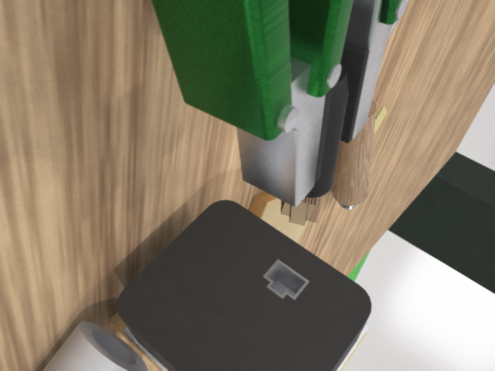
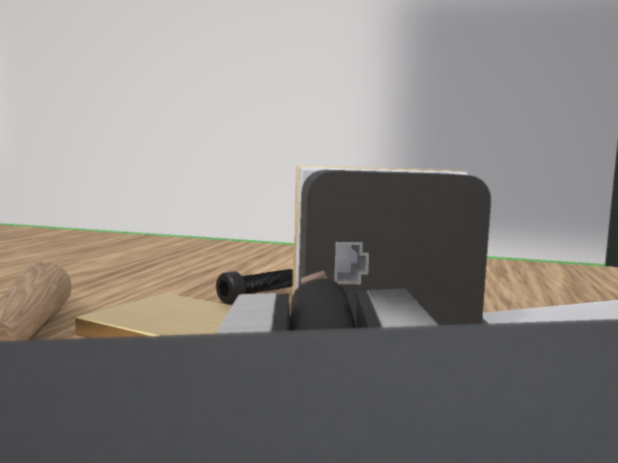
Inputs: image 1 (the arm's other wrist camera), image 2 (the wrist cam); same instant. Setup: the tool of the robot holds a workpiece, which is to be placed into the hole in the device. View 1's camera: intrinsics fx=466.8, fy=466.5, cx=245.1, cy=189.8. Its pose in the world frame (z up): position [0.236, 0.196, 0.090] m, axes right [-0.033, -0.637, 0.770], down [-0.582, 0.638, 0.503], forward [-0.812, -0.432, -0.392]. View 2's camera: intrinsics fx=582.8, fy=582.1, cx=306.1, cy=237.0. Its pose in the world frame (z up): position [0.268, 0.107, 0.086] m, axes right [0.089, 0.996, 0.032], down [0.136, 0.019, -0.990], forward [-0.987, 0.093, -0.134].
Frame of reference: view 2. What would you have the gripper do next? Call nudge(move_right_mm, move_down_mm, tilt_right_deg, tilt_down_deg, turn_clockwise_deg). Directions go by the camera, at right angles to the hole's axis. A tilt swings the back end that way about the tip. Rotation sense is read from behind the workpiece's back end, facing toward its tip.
nudge(12.0, -3.7, 4, -3, 21)
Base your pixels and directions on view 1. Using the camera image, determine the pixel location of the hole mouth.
[286, 279]
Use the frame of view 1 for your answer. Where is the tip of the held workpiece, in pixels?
[301, 211]
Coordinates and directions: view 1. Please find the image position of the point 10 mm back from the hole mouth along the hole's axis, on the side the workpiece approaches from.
[287, 265]
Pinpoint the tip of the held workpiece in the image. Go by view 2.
[319, 293]
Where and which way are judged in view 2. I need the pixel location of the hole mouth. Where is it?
[348, 263]
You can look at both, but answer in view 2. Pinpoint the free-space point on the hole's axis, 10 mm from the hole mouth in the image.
[353, 269]
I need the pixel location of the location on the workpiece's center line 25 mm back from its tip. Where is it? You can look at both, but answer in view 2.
[323, 323]
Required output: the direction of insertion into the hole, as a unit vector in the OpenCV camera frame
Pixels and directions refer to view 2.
[-0.09, -0.14, 0.99]
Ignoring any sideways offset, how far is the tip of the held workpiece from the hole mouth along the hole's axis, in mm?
24.7 mm
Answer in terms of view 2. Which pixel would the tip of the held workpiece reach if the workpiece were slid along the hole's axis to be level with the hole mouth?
[310, 275]
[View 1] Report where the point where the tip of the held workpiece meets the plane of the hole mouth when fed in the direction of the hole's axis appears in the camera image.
[296, 248]
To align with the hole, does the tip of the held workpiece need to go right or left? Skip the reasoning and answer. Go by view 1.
left
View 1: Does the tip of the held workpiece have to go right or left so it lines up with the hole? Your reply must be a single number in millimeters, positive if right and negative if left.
-2.6
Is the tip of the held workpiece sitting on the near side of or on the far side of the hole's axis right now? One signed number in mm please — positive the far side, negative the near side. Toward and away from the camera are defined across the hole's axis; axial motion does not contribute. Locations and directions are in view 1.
12.3
